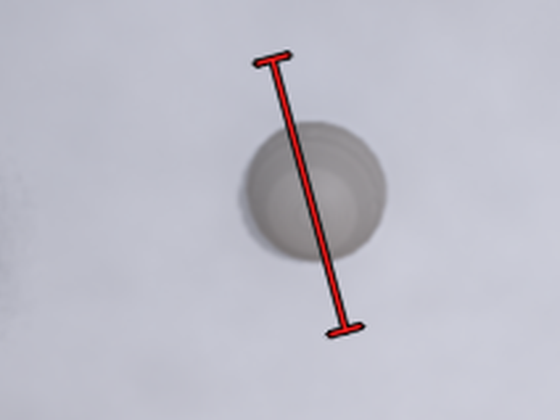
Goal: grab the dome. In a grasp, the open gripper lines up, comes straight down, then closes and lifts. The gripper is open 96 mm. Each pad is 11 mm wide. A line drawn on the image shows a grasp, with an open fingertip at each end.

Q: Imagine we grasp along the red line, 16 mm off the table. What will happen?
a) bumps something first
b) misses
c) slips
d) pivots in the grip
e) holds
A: c
